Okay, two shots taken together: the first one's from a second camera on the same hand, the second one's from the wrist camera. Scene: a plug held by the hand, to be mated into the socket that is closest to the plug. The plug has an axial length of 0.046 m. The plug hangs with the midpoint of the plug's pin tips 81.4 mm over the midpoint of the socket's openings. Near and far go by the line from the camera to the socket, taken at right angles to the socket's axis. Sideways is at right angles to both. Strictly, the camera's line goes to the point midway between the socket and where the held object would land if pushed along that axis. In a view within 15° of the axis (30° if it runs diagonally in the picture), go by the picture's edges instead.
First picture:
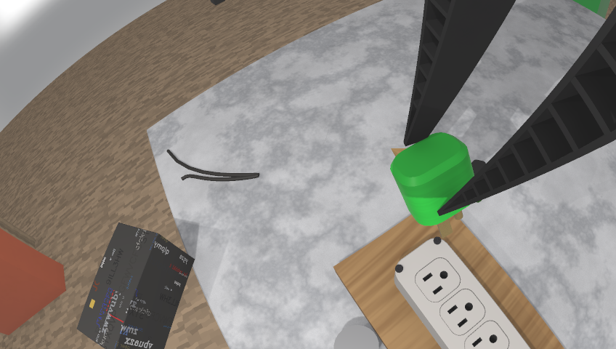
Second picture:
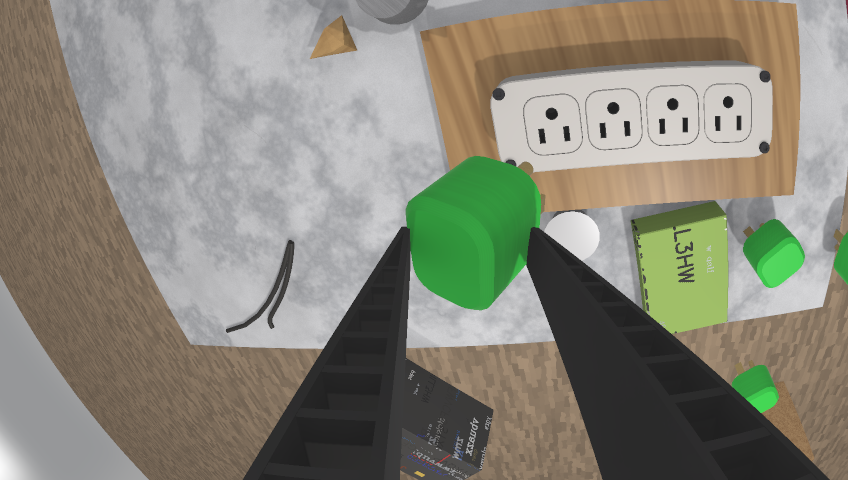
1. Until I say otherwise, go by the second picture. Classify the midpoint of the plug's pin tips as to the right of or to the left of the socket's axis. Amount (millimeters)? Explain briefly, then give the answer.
Tip at [527, 183], socket at [553, 125]
Gap along the axis ≈ 81.4 mm
Pushed straight in, it lands at [532, 127]
Its miss has a component of 20.7 px to the left
Scale that way ≈ 1.98 px/mm
Offset = 20.7 / 1.98 = 10.5 mm
=> 10.5 mm left

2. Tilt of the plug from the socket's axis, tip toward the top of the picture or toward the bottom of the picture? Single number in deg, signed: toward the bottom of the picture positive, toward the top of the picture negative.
-11

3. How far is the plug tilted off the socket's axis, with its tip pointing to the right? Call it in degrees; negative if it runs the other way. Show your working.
Tip at [527, 183]
30 mm back along its center line: [477, 229]
If it were straight, that would be at [523, 222]
The difference has a component of 45.4 px to the left
At about 3.6 px/mm, that's 45.4 / 3.6 = 12.6 mm
Its rear end leans asin(12.6 / 30) = 25° that way, so its tip points to the right
=> +25

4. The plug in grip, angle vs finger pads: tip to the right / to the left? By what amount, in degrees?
39° right

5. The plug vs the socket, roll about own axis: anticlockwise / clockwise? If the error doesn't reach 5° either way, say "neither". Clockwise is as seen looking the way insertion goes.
clockwise

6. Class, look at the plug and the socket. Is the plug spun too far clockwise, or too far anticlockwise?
clockwise

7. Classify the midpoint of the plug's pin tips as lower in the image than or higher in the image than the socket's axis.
lower

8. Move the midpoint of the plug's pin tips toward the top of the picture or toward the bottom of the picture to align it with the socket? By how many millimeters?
2.2 mm up
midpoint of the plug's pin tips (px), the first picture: [449, 222]
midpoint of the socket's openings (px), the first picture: [437, 279]
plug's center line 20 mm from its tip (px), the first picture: [441, 195]
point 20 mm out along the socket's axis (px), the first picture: [442, 271]
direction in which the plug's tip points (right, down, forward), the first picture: [0.49, 0.73, 0.47]
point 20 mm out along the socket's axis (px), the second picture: [554, 134]
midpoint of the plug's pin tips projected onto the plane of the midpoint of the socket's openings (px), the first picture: [429, 268]
